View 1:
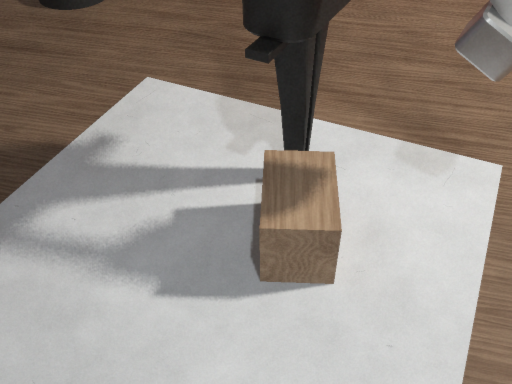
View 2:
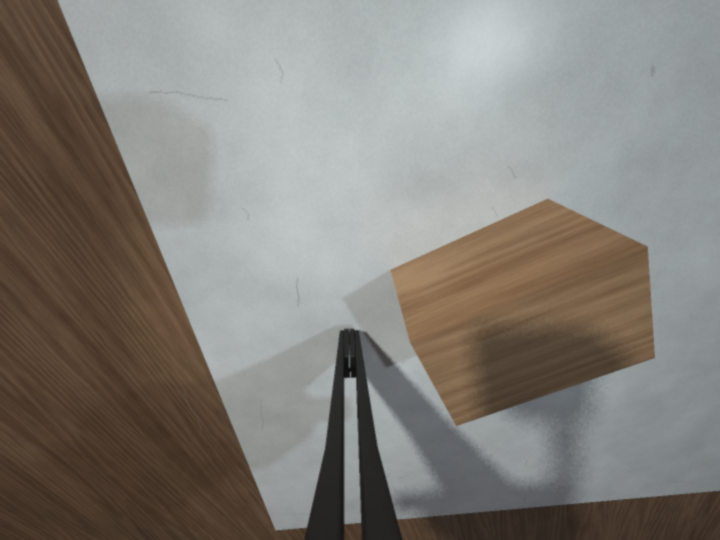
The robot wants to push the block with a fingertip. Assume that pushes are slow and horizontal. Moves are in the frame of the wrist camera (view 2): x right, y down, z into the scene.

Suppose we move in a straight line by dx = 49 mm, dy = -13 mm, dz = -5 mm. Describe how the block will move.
It slides, and turns counterclockwise by about 10° (seen from above).
